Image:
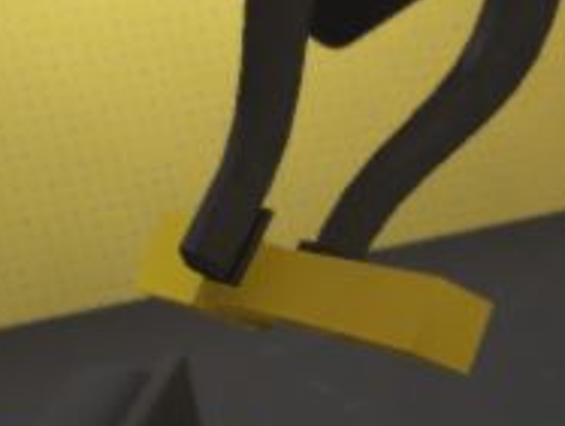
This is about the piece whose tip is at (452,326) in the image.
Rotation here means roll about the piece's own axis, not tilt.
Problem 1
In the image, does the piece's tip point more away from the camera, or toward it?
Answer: toward
